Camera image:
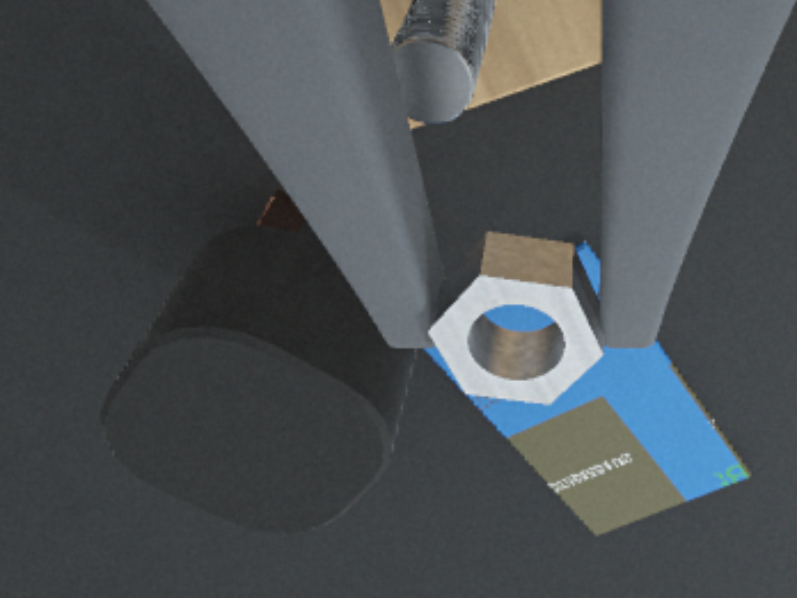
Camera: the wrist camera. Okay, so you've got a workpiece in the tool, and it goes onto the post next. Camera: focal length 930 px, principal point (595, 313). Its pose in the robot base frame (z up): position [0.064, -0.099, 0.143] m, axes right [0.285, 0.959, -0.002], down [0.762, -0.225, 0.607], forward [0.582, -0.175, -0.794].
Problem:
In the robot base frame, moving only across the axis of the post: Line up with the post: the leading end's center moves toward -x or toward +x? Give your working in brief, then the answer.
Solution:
Move to the right ≈ -14.5 mm, along [0.52, 0.86, 0.00]
Move further from the camera ≈ -18.4 mm, along [0.86, -0.52, 0.00]
x: -14.5 × 0.52 + -18.4 × 0.86 = -23.4 mm
=> -x
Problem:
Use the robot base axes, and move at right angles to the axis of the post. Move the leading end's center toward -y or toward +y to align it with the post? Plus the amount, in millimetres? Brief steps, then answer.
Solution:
Move to the right ≈ -14.5 mm, along [0.52, 0.86, 0.00]
Move further from the camera ≈ -18.4 mm, along [0.86, -0.52, 0.00]
y: -14.5 × 0.86 + -18.4 × -0.52 = -2.9 mm
=> -y, 2.9 mm
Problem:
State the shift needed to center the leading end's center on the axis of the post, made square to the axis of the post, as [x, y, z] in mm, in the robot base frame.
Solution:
[-23.3, -2.9, 0.0]
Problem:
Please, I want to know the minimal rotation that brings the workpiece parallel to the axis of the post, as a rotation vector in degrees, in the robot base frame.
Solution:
[0, 0, 0]
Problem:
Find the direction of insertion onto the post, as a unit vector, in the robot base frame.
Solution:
[0.00, 0.00, -1.00]
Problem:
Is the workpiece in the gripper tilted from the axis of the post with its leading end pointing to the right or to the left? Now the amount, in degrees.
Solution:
0 deg
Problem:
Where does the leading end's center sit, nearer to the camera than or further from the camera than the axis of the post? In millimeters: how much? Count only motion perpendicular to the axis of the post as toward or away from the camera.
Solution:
Further, 18.4 mm
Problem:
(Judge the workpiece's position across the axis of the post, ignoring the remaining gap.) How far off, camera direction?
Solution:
18.4 mm too far from the camera.
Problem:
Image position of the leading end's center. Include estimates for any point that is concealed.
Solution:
(521, 295)
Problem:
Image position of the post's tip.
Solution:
(427, 83)
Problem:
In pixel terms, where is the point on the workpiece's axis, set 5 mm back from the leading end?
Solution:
(518, 323)
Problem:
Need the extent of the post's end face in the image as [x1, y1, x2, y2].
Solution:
[381, 39, 472, 125]
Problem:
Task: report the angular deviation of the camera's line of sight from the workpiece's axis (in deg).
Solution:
36 deg
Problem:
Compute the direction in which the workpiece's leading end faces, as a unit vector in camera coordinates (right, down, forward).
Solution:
[0.00, -0.61, 0.80]
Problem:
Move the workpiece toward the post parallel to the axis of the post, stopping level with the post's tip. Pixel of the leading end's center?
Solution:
(526, 253)
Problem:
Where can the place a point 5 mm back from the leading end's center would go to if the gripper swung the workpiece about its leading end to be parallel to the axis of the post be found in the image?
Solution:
(518, 323)
